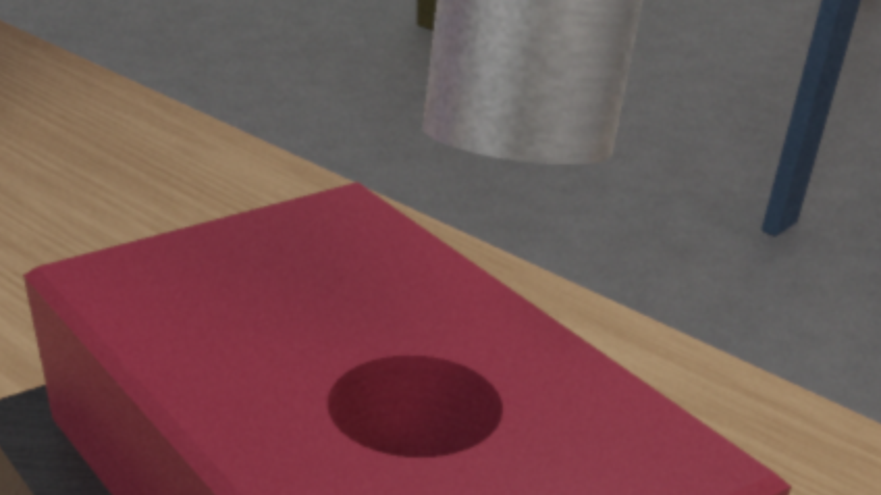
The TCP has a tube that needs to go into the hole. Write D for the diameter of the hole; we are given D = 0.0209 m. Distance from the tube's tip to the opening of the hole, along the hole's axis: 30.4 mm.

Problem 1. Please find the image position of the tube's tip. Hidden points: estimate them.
[517, 139]

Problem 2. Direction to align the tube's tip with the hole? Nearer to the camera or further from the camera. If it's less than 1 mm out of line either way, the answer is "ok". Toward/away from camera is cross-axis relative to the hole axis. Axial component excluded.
nearer

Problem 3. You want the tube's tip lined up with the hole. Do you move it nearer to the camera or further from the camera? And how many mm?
nearer, 5.3 mm

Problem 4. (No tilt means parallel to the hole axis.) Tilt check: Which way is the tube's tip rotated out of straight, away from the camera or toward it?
The tip is rotated 11° toward the camera.

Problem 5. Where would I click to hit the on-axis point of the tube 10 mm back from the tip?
[533, 36]

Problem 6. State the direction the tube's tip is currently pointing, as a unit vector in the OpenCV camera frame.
[-0.11, 0.85, 0.51]

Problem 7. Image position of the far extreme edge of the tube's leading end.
[514, 121]

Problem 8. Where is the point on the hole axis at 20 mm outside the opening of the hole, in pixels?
[423, 249]

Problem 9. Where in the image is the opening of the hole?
[415, 403]

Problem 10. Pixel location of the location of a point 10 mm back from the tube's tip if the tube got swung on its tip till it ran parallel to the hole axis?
[527, 40]

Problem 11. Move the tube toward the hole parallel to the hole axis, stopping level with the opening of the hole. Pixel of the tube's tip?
[491, 383]

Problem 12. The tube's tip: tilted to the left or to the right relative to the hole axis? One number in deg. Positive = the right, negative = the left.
-3

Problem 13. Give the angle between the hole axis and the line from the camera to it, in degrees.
55°

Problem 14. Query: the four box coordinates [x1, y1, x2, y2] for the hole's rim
[327, 355, 502, 457]
